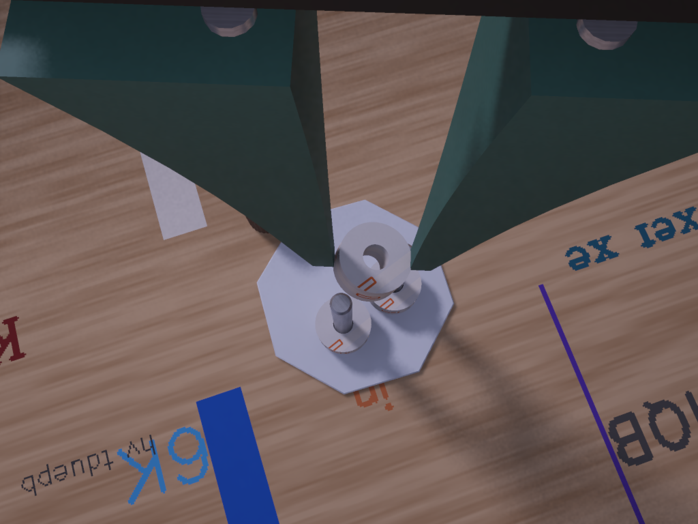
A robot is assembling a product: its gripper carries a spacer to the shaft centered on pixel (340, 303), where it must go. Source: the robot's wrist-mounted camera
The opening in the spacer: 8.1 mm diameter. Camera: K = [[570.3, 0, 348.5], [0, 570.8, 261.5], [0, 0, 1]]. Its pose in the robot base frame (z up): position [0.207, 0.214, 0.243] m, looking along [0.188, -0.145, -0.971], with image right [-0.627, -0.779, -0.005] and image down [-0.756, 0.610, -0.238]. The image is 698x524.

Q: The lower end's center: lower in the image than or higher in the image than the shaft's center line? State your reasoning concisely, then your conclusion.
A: Lower end at (367, 267), shaft at (340, 303)
Gap along the axis ≈ 2.6 mm
Pushed straight on, it lands at (367, 269)
Its miss has a component of 34.2 px toward the top of the picture
Scale that way ≈ 3.04 px/mm
Offset = 34.2 / 3.04 = 11.2 mm
Answer: Higher
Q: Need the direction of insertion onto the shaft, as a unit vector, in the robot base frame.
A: [0.00, 0.00, -1.00]
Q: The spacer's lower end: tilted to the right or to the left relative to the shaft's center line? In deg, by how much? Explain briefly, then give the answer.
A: Lower end at (367, 267)
10 mm back along its center line: (375, 258)
If it were straight, that would be at (368, 259)
The difference has a component of 6.9 px to the right
At about 3.29 px/mm, that's 6.9 / 3.29 = 2.1 mm
Its top leans asin(2.1 / 10) = 12° that way, so its lower end points to the left
Answer: 12 degrees left
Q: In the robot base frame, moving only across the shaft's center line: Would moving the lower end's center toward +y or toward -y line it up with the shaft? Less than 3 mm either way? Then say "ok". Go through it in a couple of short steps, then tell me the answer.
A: Move to the right ≈ -8.6 mm, along [-0.63, -0.78, 0.00]
Move toward the bottom of the picture ≈ 11.3 mm, along [-0.78, 0.63, 0.00]
y: -8.6 × -0.78 + 11.3 × 0.63 = 13.8 mm
Answer: +y
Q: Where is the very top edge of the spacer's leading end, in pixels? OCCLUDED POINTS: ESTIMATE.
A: (366, 234)
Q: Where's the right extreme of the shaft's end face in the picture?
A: (349, 303)
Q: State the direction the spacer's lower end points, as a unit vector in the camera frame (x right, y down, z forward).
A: [-0.20, 0.30, 0.93]
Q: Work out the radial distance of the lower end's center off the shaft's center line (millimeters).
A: 14.1
